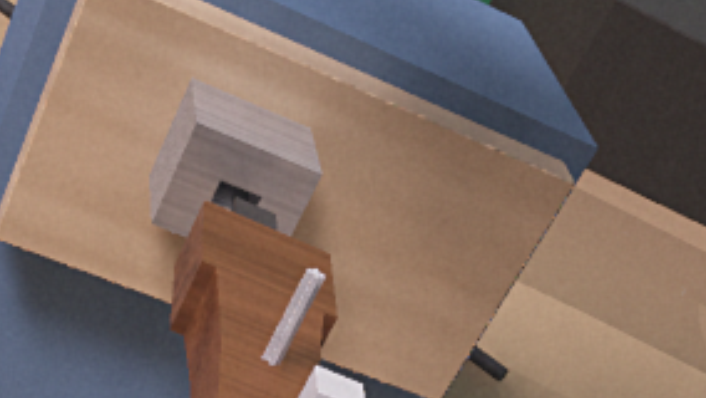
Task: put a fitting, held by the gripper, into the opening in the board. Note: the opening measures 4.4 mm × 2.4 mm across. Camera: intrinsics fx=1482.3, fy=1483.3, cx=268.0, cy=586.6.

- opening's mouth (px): (236, 199)
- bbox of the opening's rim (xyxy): [210, 180, 262, 218]
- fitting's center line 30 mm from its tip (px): (254, 368)
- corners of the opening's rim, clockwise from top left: (220, 180), (262, 197), (251, 218), (210, 201)
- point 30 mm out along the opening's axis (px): (260, 363)
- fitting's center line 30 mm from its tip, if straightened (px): (278, 385)
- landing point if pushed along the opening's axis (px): (248, 197)
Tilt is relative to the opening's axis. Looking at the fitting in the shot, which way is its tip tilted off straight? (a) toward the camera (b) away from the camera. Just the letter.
b
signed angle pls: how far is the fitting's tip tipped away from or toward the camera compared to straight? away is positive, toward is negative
+4°
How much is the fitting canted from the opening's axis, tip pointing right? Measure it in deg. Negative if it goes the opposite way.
3
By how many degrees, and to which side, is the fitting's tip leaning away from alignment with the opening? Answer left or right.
3 degrees, right
